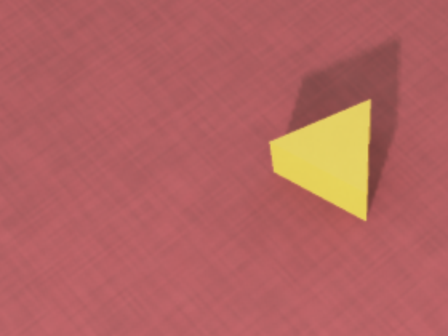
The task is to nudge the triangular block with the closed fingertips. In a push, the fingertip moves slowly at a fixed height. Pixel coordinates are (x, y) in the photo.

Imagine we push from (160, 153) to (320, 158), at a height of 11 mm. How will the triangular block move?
It slides along with almost no turn.
